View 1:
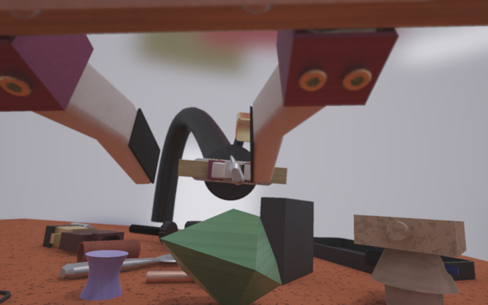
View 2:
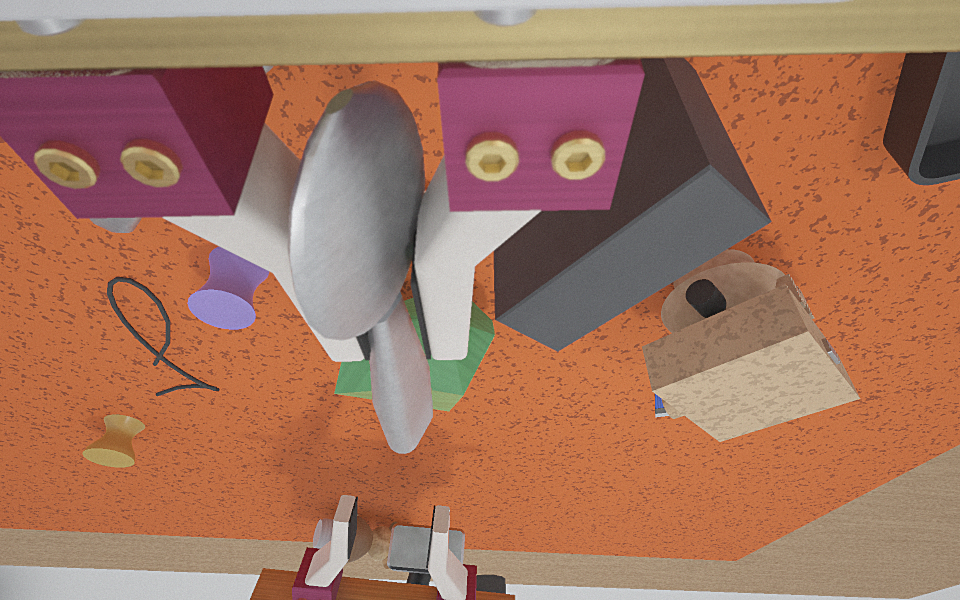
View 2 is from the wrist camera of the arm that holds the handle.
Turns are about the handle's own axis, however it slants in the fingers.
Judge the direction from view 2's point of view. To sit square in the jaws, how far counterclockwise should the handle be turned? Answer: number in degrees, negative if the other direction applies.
27
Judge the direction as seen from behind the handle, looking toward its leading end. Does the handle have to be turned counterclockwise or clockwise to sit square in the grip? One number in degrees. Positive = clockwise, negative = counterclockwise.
-27
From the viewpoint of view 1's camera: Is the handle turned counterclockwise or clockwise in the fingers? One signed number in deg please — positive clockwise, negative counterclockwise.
-27
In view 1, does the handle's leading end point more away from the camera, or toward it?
Toward
